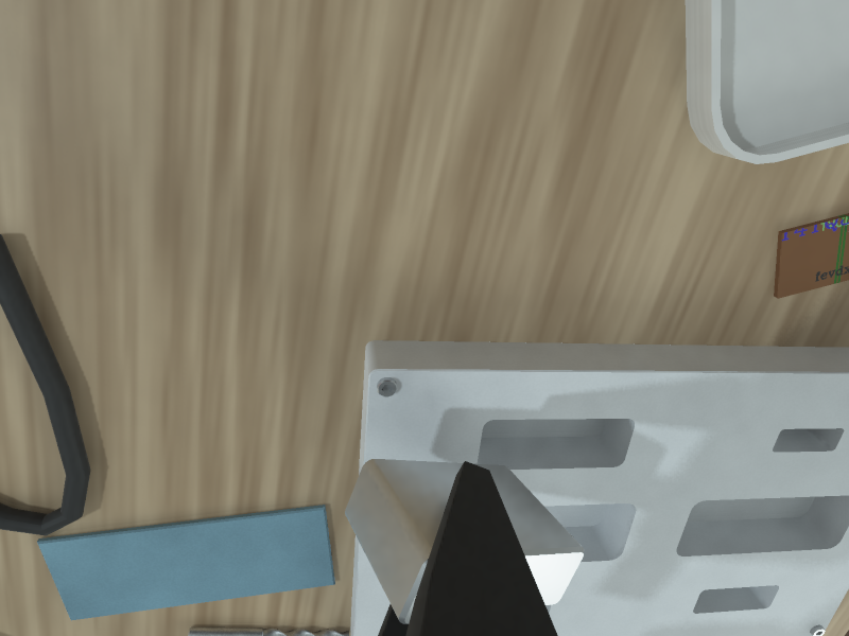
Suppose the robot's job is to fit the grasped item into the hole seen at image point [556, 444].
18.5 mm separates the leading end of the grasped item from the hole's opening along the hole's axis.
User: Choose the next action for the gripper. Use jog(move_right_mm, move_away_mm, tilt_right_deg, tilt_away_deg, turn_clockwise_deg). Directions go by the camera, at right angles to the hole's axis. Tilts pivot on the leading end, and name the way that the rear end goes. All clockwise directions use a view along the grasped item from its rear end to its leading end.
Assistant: jog(40.7, 18.8, -17, -7, -18)
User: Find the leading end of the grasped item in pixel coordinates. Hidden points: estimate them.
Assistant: (430, 487)
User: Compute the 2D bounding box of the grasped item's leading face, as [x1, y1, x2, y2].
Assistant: [345, 459, 505, 512]
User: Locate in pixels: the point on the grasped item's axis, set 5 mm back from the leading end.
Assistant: (439, 499)
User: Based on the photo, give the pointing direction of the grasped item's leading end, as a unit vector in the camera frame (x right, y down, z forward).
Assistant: [-0.45, -0.39, 0.80]
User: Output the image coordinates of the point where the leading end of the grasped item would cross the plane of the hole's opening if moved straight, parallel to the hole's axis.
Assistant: (421, 447)
